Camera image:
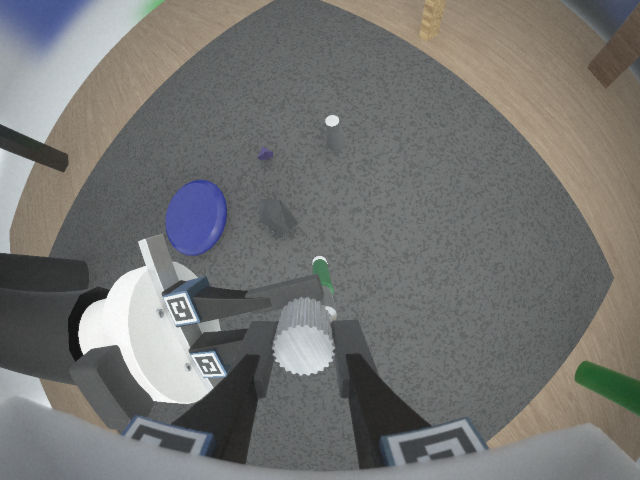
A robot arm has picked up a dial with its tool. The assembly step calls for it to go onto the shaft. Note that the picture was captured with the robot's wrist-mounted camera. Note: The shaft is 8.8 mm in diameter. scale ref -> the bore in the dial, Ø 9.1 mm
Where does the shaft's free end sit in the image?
(326, 318)

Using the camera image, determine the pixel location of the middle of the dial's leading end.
(305, 319)

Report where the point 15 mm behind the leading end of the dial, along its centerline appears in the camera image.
(304, 338)

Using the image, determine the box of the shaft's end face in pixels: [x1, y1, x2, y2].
[320, 312, 332, 323]

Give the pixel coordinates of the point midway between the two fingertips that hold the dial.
(304, 329)

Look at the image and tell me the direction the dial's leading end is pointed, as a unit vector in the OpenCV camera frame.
[-0.03, -0.15, 0.99]

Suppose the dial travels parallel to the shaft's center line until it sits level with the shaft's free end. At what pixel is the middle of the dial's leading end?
(305, 318)

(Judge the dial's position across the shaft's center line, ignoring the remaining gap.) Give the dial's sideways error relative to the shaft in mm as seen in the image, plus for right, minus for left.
-8.8 mm

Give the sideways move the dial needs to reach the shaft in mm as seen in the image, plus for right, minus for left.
+8.8 mm

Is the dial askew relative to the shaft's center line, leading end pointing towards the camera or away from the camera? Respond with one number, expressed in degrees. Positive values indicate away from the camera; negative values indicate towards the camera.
0
